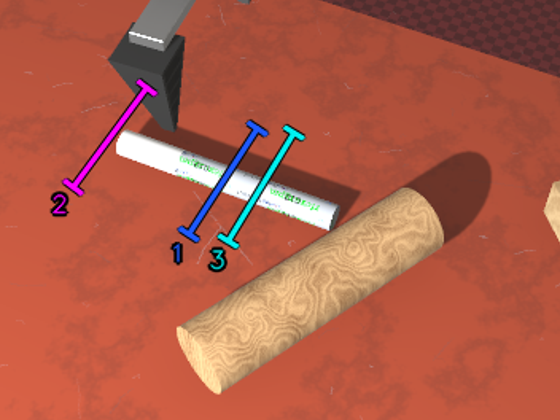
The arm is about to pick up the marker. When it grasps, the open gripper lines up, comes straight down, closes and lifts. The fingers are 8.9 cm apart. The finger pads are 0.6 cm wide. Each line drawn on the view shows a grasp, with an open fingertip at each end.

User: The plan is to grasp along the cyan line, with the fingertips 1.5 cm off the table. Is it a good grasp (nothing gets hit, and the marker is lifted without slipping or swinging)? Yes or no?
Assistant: No
